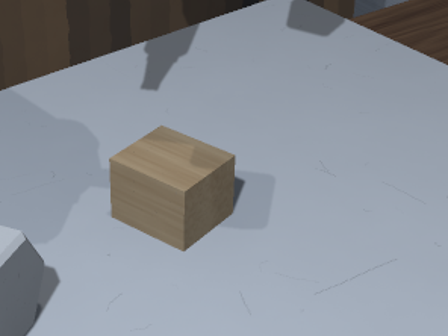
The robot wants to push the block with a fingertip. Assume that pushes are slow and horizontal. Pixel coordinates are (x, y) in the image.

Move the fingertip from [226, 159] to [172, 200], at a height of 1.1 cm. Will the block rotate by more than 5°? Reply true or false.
false
